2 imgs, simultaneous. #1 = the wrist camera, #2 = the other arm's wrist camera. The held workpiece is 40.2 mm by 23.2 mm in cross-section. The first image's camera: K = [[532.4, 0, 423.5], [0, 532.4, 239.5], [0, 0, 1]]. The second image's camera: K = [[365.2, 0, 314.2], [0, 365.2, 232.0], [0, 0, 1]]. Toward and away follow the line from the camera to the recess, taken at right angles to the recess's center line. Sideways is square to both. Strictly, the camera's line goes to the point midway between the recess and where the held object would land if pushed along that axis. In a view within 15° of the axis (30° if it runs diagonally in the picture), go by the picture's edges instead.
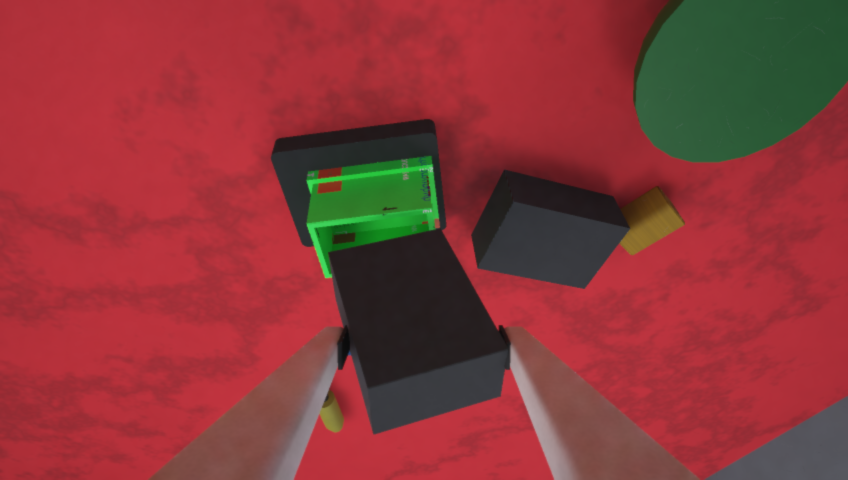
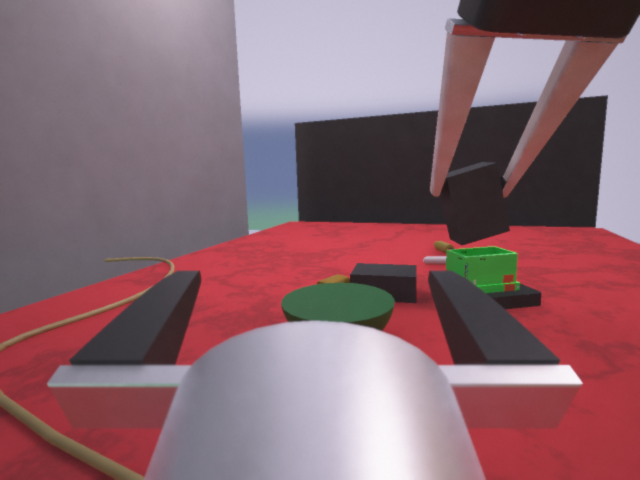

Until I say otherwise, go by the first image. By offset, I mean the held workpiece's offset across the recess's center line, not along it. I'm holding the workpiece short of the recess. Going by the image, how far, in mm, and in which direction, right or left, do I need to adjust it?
4 mm, left
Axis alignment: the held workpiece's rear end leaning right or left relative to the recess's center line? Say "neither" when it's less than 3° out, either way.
right
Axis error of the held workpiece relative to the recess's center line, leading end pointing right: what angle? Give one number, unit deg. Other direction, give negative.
-15
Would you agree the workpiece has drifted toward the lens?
Yes
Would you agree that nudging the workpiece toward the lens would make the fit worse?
Yes
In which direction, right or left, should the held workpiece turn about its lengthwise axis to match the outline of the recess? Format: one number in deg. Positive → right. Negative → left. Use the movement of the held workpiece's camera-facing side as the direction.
-6
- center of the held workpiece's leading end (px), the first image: [387, 263]
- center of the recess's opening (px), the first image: [376, 245]
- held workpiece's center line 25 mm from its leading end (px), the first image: [407, 313]
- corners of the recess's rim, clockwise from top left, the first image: [313, 227], [426, 213], [433, 261], [329, 274]
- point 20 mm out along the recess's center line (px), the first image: [375, 283]
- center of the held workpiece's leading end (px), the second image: [478, 235]
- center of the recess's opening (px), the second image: [480, 251]
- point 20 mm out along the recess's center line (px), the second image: [481, 227]
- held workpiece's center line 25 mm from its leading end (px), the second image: [472, 207]
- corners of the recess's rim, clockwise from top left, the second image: [450, 249], [494, 246], [513, 252], [466, 256]
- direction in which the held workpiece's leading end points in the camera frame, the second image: [0.29, 0.94, 0.20]
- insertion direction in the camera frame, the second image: [0.03, 0.99, 0.16]
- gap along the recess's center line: 14 mm
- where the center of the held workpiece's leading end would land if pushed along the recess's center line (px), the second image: [478, 252]
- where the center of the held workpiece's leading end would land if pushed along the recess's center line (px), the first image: [386, 237]
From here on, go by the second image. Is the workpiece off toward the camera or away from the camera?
toward the camera
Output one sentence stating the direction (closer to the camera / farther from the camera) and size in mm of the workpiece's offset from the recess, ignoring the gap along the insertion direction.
The workpiece is 6 mm closer to the camera.
